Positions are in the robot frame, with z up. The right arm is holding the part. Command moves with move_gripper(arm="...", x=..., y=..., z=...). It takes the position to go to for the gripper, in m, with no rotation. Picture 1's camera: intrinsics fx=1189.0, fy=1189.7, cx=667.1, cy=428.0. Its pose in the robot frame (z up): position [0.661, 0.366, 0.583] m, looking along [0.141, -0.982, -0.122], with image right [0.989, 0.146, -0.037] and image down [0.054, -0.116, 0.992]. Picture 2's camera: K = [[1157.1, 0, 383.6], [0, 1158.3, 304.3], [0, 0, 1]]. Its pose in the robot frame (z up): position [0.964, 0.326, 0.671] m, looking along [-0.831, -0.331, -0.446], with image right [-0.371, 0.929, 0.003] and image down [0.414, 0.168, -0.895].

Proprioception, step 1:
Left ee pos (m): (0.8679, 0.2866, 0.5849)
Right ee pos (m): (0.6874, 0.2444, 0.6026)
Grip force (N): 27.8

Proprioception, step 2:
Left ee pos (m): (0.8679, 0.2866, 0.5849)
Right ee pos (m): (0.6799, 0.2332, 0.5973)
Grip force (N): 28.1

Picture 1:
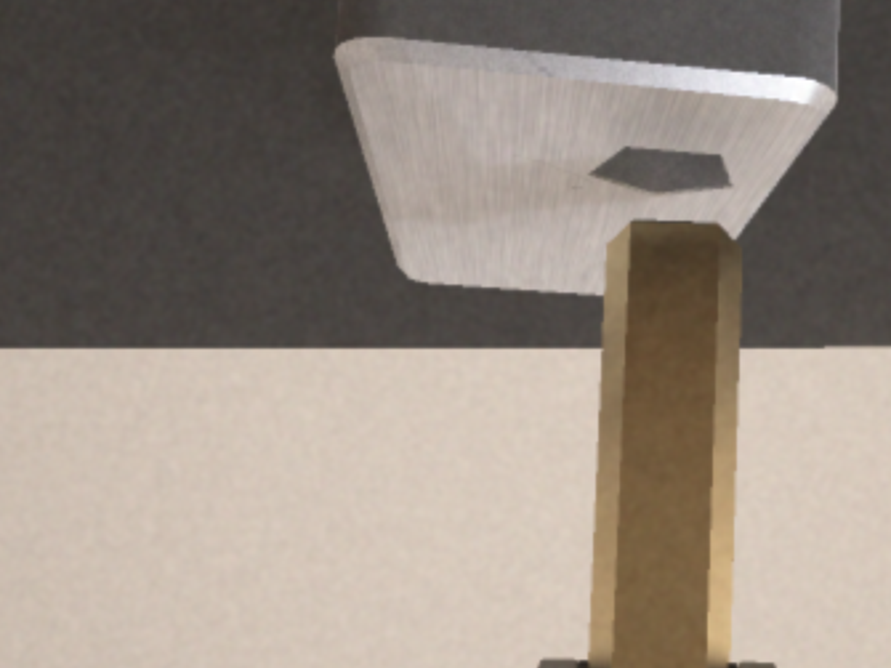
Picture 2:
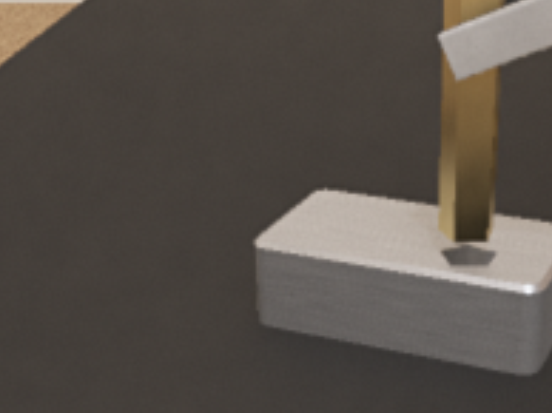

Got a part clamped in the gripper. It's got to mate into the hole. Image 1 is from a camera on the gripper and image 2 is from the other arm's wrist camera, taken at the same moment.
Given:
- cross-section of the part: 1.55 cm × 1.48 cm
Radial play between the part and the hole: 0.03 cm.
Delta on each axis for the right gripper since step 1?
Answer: (-0.0075, -0.0112, -0.0053)
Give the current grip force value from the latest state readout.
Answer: 28.1 N
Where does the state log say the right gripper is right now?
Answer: (0.6799, 0.2332, 0.5973)
